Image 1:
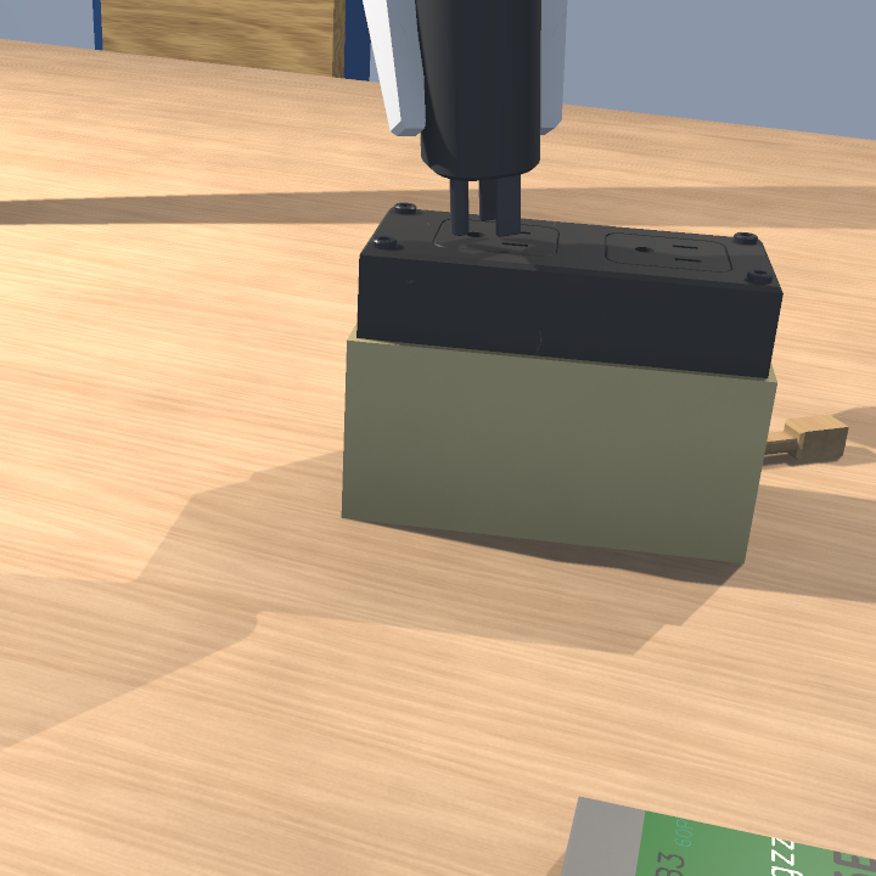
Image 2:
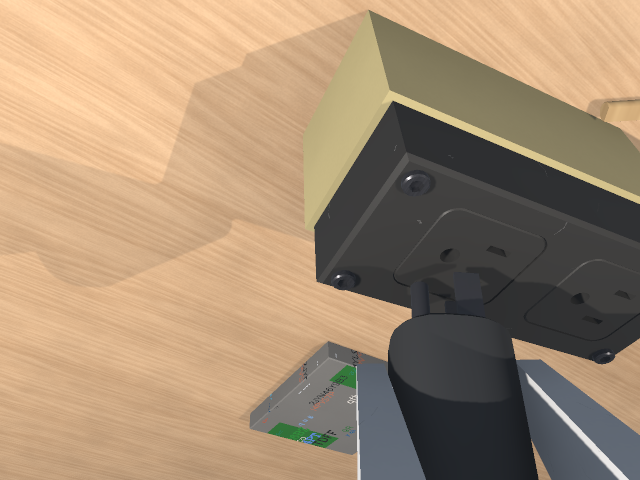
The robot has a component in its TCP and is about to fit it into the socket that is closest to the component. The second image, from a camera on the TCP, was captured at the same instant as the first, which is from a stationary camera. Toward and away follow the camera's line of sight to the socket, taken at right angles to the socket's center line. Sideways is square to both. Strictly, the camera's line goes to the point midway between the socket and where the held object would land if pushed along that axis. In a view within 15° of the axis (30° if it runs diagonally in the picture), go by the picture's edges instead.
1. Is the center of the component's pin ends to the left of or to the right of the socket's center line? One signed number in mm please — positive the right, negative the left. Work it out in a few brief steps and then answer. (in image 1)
Tip at (481, 230), socket at (497, 236)
Gap along the axis ≈ 3.6 mm
Pushed straight in, it lands at (480, 243)
Its miss has a component of 16.4 px to the left
Scale that way ≈ 3.77 px/mm
Offset = 16.4 / 3.77 = 4.4 mm
Answer: -4.4
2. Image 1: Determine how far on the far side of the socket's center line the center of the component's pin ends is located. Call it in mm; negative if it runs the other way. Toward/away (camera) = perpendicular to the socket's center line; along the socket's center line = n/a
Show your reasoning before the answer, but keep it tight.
Image 1: tip at (481, 230), socket at (497, 236)
Image 2: tip at (441, 287), socket at (468, 261)
Let g be the gap along the axis, d the offset away from image 1's camera, and s the offset to the right in image 1
s ≈ -4.4 mm
In image 1 it looks 1.4 mm out along the axis: 0.97 g + 0.26 d = 1.4
In image 2 it looks -8.7 mm across the axis (right is positive): 0.69 d + 0.72 s = -8.7
Solving: g = 3.6 mm, d = -8.0 mm
Answer: -8.0
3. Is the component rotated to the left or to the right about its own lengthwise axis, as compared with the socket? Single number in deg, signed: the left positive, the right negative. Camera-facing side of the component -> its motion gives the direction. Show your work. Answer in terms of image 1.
Across its tip, its midline runs from (451, 234) to (510, 225)
Matched to the socket, that would run from (450, 229) to (512, 230)
So it's rolled about 25° to the right
Answer: -25
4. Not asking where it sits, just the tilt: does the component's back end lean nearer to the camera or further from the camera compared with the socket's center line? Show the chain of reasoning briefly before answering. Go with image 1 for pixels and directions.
If it were straight, the component would be seen about 75° from end-on
It's seen about 70° from end-on
Its back end leans 75 - 70 = 5° nearer to the camera, so its tip points further from the camera
Answer: nearer
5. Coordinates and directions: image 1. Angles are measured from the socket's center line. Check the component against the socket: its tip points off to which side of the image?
Right
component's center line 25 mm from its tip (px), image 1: (479, 135)
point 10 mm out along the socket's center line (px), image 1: (500, 199)
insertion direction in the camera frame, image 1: [-0.06, 0.91, 0.42]
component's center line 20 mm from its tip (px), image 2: (447, 352)
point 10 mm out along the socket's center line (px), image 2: (477, 290)
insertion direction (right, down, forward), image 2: [-0.02, -0.69, 0.73]
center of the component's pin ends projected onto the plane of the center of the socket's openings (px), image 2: (438, 276)
